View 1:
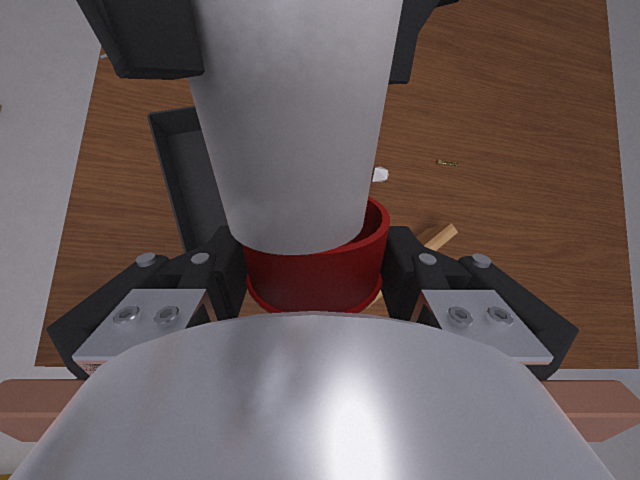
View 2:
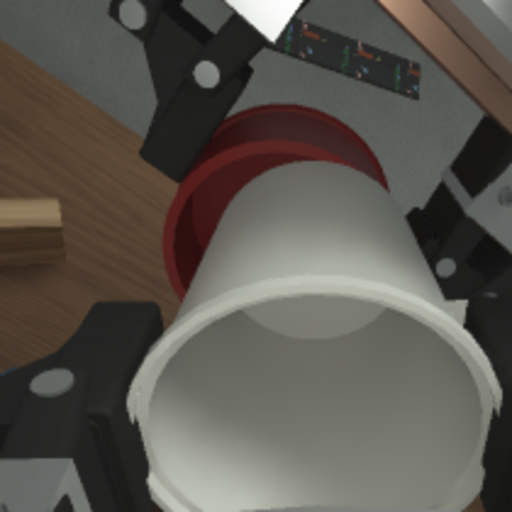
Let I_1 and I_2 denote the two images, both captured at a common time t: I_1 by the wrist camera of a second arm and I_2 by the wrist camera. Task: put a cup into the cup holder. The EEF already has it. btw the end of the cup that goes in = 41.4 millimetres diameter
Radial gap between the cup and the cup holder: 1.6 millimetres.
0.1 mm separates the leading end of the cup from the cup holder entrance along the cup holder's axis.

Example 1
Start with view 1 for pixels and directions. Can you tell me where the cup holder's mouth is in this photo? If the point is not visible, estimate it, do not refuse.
[314, 210]
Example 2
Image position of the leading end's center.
[297, 216]
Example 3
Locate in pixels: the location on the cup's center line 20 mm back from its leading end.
[294, 150]
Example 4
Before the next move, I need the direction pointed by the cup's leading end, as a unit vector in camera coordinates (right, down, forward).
[0.00, 0.84, 0.54]
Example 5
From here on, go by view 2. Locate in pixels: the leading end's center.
[313, 259]
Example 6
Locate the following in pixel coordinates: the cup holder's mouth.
[281, 260]
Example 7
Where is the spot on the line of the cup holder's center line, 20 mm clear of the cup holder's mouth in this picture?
[276, 309]
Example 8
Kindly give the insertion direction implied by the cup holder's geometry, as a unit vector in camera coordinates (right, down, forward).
[-0.03, -0.57, 0.82]
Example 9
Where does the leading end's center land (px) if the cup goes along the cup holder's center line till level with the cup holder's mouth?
[313, 259]
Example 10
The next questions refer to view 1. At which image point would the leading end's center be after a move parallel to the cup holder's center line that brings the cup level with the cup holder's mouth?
[297, 216]
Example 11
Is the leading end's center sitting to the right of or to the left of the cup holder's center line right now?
left
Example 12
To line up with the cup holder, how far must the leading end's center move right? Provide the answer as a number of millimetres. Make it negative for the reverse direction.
5.5
